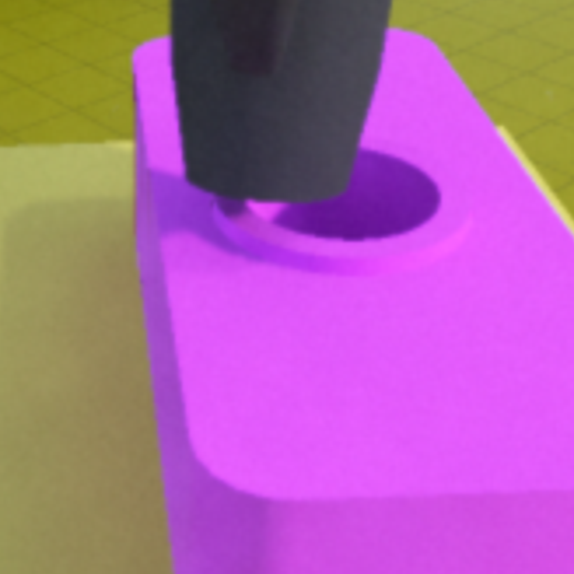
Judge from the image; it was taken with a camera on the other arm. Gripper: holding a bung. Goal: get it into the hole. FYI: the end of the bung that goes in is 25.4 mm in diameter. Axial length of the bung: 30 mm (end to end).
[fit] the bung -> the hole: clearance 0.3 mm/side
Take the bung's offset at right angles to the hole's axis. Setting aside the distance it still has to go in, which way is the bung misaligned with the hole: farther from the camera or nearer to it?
Nearer

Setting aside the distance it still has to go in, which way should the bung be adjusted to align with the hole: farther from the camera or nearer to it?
Farther

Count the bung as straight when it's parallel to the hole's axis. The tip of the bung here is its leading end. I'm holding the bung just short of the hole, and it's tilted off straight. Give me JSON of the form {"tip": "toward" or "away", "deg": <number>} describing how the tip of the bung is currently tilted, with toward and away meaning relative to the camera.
{"tip": "toward", "deg": 12}

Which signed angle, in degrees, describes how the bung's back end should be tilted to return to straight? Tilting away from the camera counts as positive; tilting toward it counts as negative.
-12°

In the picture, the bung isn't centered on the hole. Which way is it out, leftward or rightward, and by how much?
Leftward, 9.5 mm
